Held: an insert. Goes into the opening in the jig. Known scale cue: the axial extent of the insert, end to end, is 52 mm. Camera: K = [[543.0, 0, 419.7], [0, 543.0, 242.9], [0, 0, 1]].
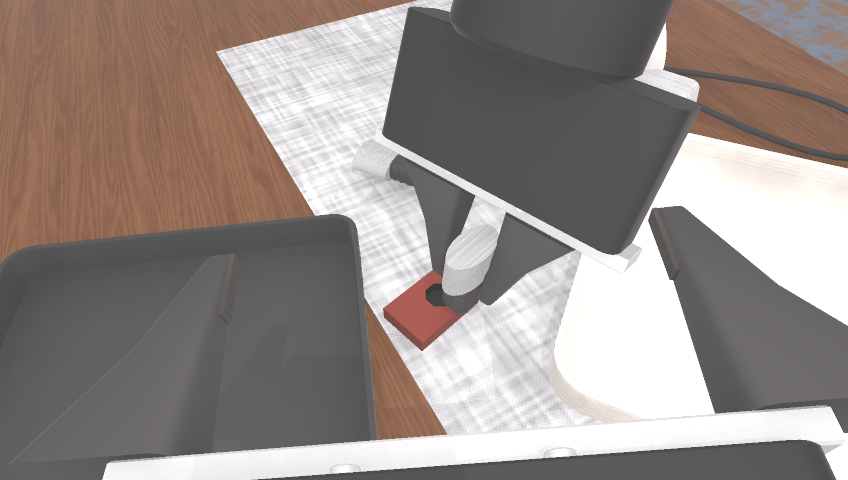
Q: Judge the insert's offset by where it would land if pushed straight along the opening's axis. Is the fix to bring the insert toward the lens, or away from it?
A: Away from the lens, 6.1 mm.

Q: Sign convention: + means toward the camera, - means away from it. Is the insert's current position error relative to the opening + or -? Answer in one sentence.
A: The error is +.

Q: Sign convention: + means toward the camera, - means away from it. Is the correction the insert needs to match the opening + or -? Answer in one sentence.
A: The correction is -.

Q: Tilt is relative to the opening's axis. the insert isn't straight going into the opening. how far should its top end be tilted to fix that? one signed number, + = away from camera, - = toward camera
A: +11°

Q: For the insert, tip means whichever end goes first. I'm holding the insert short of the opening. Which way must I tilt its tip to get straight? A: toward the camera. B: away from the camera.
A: A

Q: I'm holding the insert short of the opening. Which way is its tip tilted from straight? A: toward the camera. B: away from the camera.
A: B

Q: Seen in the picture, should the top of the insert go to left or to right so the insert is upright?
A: left

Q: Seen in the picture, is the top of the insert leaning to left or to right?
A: right

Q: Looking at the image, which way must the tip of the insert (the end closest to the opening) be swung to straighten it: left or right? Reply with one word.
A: right

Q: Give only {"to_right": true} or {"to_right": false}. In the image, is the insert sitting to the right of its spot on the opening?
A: {"to_right": true}

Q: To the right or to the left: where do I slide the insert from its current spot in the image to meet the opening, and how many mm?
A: To the left, 10.3 mm
